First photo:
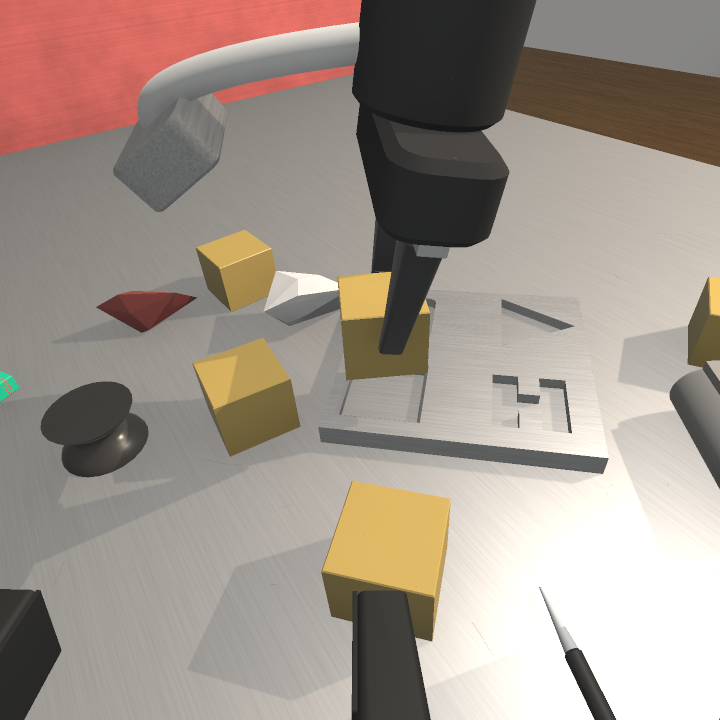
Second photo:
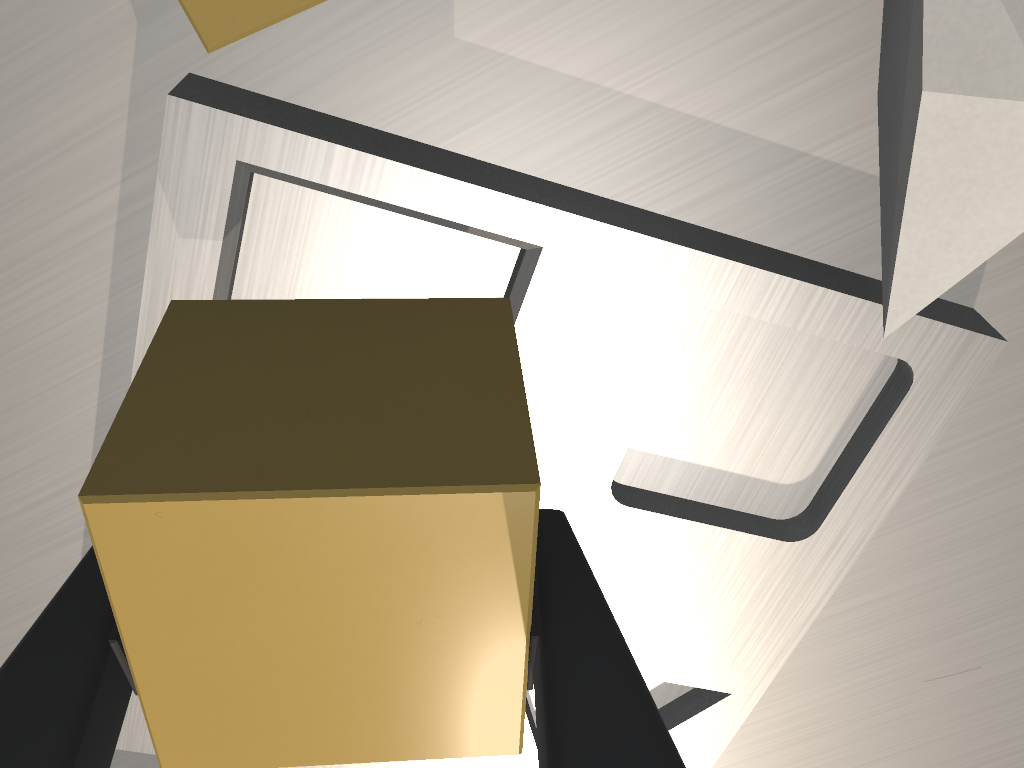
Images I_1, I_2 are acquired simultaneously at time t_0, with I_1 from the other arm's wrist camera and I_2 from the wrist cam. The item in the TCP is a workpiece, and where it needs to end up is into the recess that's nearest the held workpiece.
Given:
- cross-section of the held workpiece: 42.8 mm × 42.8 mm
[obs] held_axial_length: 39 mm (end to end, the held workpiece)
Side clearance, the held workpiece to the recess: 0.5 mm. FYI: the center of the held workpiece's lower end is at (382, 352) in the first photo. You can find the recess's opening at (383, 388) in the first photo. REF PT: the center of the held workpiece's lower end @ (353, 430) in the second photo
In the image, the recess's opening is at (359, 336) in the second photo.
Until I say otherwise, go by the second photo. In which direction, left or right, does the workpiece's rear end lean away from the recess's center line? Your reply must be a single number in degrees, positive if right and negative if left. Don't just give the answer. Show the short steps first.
Leading end at (353, 430)
30 mm back along its center line: (337, 587)
If it were straight, that would be at (329, 583)
The difference has a component of 9.2 px right
At about 8.89 px/mm, that's 9.2 / 8.89 = 1.0 mm
Its rear end leans asin(1.0 / 30) = 2° that way, so its leading end points left
Final answer: 2
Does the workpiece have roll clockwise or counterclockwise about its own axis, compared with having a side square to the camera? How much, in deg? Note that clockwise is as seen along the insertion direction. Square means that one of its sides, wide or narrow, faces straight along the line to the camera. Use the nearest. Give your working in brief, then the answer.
Across its leading end, its midline runs from (202, 433) to (500, 427)
Square to the camera, that would run from (200, 416) to (498, 443)
So it's rolled about 8° counterclockwise
Final answer: Counterclockwise, 8°
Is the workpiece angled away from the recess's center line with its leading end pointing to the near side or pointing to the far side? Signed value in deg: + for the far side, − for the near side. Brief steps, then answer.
If it were straight, the workpiece would be seen about 36° from end-on
It's seen about 37° from end-on
Its rear end leans 37 - 36 = 1° to the far side, so its leading end points to the near side
Final answer: -1
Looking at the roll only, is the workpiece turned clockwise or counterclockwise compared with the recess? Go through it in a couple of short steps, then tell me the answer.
Across its leading end, its midline runs from (202, 433) to (500, 427)
Matched to the recess, that would run from (202, 399) to (494, 459)
So it's rolled about 16° counterclockwise
Final answer: Counterclockwise
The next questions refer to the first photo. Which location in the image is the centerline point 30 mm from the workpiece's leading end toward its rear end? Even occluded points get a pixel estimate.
(381, 307)
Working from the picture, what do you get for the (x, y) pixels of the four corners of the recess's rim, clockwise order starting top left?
(354, 361), (425, 367), (416, 419), (338, 412)
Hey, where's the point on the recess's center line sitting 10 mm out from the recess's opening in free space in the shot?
(382, 376)
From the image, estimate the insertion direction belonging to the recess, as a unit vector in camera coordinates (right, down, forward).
[0.07, 0.76, 0.65]
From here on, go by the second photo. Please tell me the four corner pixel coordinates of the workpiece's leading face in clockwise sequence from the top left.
(177, 301), (505, 299), (497, 534), (223, 543)
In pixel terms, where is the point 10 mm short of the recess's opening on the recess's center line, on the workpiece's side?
(354, 367)
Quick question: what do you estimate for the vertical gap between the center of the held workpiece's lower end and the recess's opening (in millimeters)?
26.2 mm
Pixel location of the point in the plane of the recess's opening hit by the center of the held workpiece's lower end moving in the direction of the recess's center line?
(368, 339)
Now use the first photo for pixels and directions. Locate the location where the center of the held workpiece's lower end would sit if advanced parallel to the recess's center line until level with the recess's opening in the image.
(384, 387)
